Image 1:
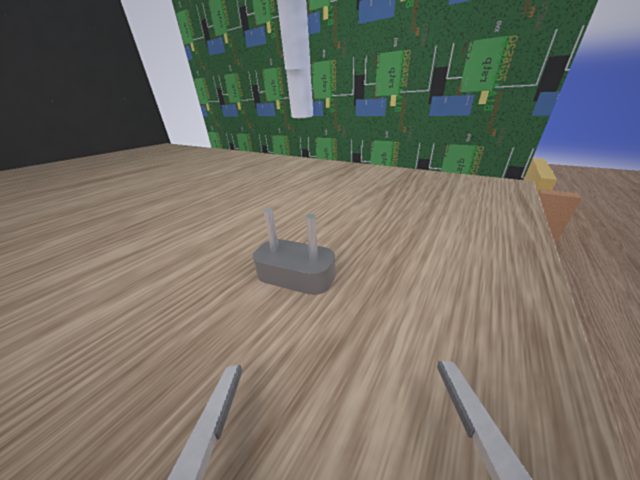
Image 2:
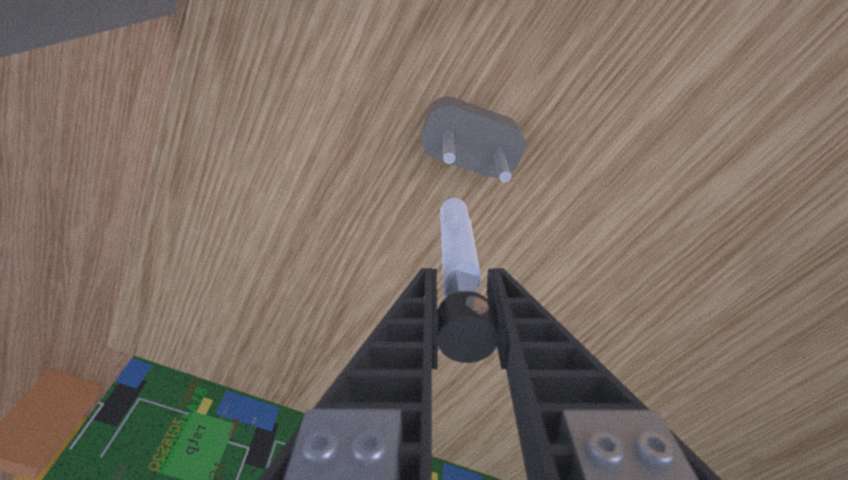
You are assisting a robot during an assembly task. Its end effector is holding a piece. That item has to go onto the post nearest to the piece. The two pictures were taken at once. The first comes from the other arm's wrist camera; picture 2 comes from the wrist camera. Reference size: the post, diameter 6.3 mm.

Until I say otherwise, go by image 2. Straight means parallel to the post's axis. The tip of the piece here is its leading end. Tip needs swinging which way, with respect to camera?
Toward the camera.
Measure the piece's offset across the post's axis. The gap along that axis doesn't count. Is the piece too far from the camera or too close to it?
Too close to the camera, by 2 mm.
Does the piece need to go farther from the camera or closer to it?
Farther from the camera, by 2 mm.
